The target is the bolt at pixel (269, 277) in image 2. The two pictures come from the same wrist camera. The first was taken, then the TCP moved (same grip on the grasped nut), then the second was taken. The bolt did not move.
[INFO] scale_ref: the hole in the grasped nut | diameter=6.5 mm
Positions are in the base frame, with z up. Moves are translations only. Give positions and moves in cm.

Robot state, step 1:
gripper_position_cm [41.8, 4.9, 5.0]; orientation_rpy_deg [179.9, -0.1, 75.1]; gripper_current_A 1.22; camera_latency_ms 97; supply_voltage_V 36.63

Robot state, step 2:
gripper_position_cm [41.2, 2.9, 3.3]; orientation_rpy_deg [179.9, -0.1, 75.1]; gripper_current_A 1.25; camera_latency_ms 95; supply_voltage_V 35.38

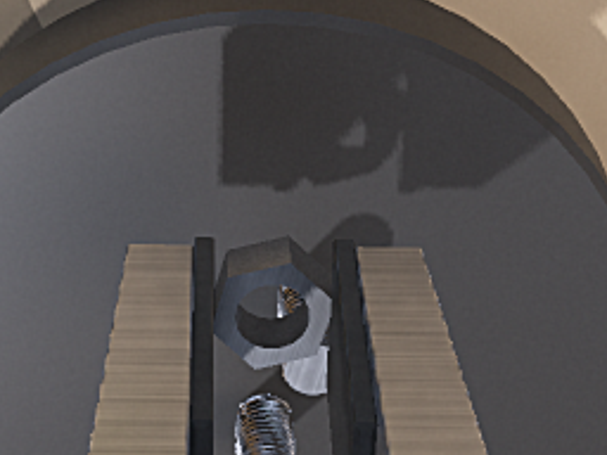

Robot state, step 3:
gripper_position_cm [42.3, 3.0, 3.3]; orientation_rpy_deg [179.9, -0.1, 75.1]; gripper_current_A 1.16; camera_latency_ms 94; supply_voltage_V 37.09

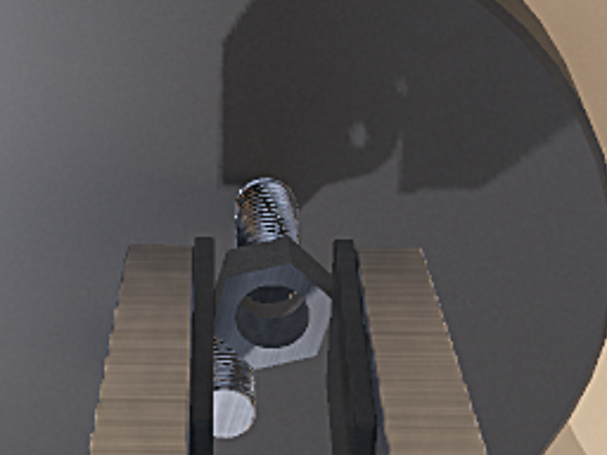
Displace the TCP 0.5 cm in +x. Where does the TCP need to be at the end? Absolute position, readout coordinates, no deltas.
[42.8, 3.0, 3.3]
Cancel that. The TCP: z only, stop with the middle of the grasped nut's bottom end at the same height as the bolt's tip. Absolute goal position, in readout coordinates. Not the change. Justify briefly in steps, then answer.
Now at [42.3, 3.0, 3.3]
Move by [0.0, 0.0, -0.2]
x: 42.3 + 0.0 = 42.3
y: 3.0 + 0.0 = 3.0
z: 3.3 - 0.2 = 3.1
So: [42.3, 3.0, 3.1]
